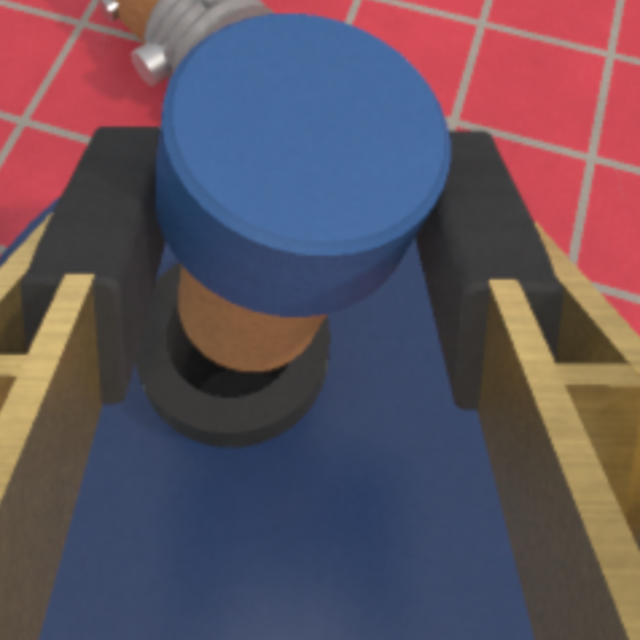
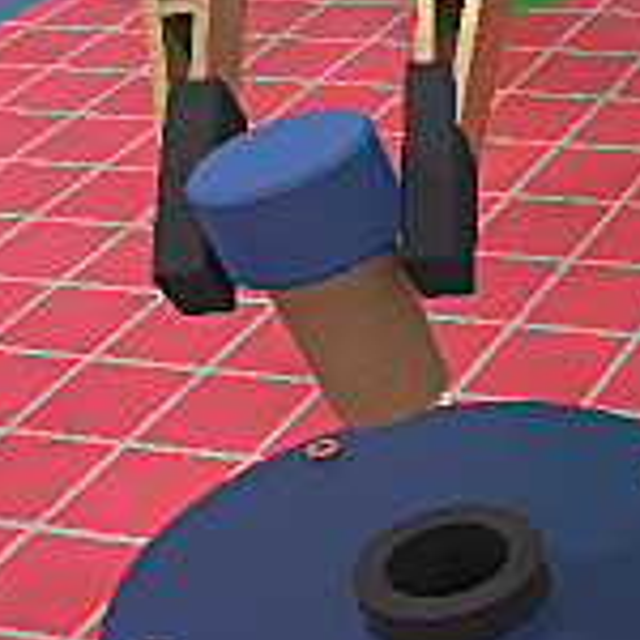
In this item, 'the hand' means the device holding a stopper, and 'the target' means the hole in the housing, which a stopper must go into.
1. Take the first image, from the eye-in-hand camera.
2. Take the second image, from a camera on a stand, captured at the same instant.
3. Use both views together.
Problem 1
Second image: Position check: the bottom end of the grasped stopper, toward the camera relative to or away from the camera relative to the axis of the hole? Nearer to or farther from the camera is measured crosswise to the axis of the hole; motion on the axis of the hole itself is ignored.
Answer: Away

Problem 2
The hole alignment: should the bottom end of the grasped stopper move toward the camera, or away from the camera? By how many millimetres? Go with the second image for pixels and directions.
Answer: Toward, 8.4 mm

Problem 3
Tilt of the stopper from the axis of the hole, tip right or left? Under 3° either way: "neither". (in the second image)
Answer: Right

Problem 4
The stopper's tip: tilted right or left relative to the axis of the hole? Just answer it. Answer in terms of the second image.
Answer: Right
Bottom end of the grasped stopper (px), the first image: [249, 302]
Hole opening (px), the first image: [231, 333]
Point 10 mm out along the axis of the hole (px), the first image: [228, 308]
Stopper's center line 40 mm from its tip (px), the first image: [302, 142]
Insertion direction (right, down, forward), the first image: [0.01, 0.58, 0.82]
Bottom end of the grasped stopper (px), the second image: [392, 394]
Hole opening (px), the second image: [447, 559]
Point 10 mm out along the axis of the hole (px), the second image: [434, 511]
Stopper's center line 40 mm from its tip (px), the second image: [289, 176]
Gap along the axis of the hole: 28.8 mm
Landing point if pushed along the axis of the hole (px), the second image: [431, 535]
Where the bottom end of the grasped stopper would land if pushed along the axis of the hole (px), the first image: [254, 377]
